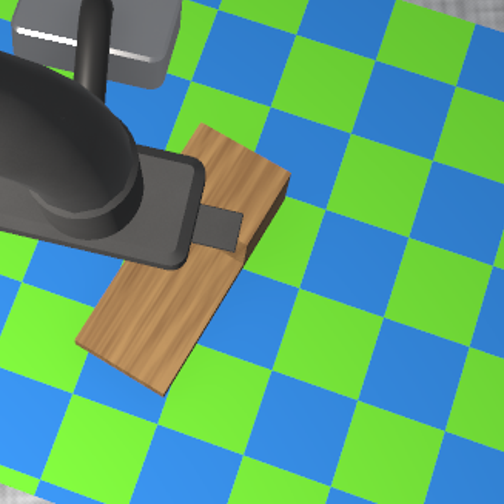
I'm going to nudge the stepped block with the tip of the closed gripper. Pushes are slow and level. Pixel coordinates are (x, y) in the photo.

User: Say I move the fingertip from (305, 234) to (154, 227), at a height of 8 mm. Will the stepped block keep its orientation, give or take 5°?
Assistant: No.
